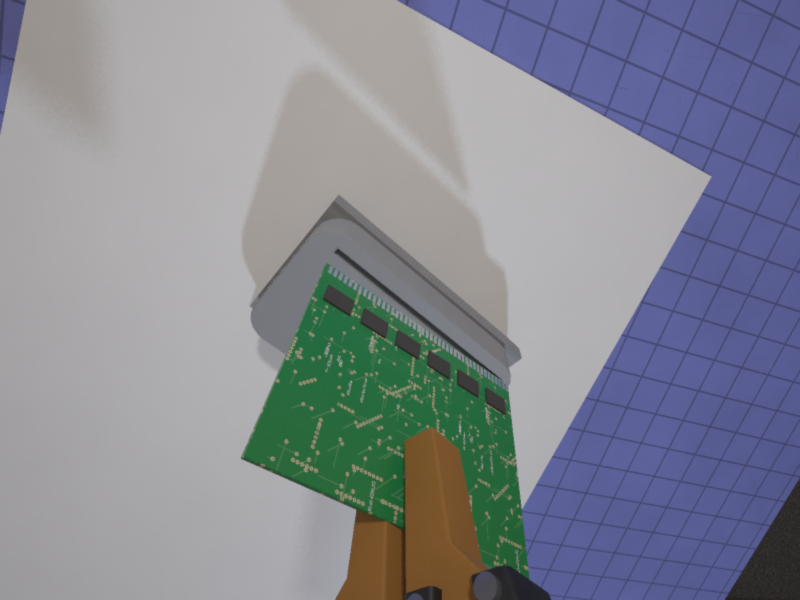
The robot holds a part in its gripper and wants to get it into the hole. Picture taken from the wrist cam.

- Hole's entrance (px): x=422, y=320
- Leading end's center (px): x=425, y=330
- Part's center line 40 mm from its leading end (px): x=416, y=426
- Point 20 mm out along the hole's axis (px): x=420, y=351
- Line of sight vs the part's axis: 45°
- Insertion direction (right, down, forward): [0.09, -0.50, 0.86]
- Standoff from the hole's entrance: 0.0127 m
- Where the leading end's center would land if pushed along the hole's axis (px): x=426, y=312
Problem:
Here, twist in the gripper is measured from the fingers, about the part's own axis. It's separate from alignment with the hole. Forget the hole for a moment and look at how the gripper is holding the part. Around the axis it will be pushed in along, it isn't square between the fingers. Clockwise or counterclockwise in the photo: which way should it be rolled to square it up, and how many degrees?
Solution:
clockwise, 12 degrees
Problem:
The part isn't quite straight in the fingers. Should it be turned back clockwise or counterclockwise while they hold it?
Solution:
It should be turned back clockwise, 12 degrees.
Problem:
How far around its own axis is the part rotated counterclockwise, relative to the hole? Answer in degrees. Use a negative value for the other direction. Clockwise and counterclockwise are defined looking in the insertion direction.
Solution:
1
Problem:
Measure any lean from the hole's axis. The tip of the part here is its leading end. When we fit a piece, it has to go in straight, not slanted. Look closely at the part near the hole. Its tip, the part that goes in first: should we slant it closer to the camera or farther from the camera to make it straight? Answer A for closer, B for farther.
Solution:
B
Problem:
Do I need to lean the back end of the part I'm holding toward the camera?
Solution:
Yes.
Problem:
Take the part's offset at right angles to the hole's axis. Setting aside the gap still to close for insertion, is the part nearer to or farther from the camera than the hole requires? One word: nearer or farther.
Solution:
nearer
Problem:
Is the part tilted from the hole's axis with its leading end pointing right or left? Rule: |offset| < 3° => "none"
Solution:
none
